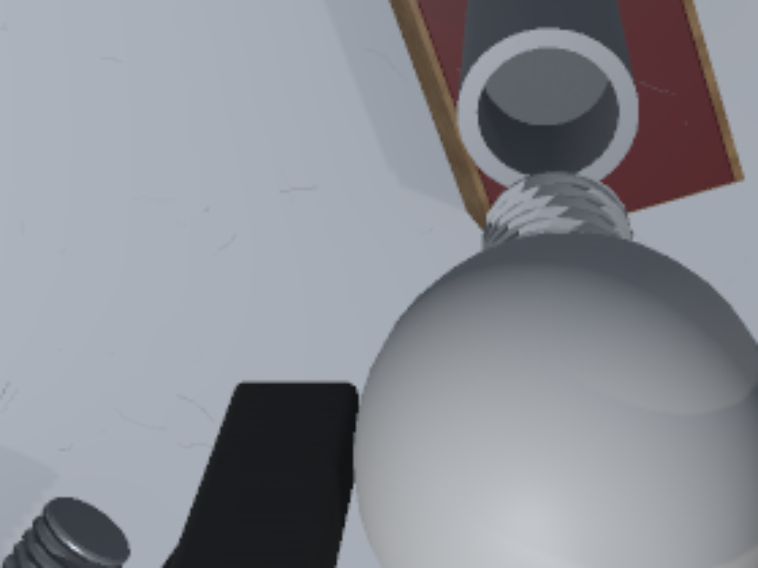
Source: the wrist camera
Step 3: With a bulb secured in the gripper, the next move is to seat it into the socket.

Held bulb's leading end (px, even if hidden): x=556, y=234
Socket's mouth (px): x=548, y=113
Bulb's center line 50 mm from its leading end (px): x=575, y=536
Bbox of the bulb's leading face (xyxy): [488, 172, 625, 294]
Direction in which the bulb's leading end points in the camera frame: [-0.04, -0.35, 0.94]
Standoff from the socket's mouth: 25.7 mm
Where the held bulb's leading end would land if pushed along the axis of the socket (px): x=551, y=140
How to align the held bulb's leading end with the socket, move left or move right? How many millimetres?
Left, 0.1 mm
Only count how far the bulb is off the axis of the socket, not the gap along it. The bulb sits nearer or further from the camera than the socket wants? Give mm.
Further, 3.7 mm.
